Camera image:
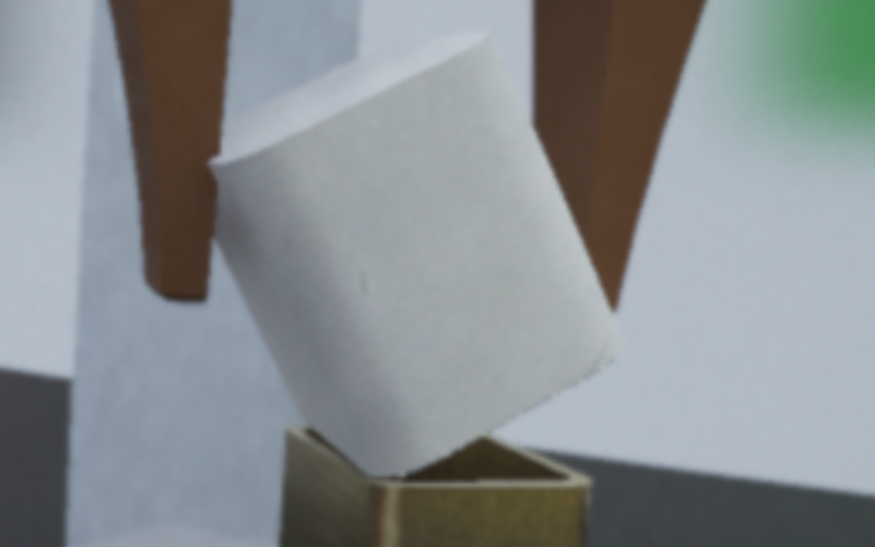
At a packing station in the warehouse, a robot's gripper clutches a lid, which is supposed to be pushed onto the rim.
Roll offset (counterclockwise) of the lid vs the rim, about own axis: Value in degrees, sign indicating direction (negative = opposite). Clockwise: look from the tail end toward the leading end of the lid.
-3
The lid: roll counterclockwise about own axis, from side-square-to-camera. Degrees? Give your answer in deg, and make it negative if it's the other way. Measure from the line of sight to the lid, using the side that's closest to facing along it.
13
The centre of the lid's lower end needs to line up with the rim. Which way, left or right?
left
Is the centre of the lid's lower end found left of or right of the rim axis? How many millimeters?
right, 1.7 mm
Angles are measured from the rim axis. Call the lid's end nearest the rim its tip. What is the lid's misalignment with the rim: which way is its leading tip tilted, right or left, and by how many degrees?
Right, 27 degrees
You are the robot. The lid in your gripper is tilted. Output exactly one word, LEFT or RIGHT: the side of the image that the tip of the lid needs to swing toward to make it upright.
LEFT
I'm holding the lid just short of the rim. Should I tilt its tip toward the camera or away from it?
Toward the camera.
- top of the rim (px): [429, 452]
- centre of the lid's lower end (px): [450, 382]
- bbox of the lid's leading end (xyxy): [290, 298, 643, 491]
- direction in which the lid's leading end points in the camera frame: [0.42, 0.88, 0.20]
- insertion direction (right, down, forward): [-0.06, 1.00, 0.08]
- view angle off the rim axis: 80 degrees
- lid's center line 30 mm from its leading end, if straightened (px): [468, 109]
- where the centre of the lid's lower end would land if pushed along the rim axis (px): [445, 451]
